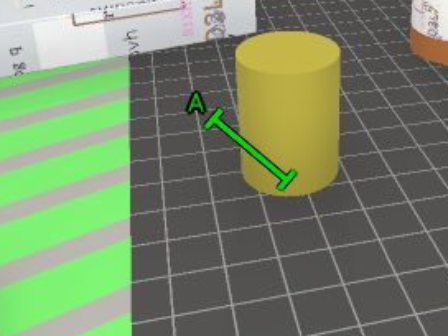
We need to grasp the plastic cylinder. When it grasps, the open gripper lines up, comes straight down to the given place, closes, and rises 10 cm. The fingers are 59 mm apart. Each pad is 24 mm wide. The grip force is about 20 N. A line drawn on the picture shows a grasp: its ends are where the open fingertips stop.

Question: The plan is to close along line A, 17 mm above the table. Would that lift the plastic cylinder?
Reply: Yes.
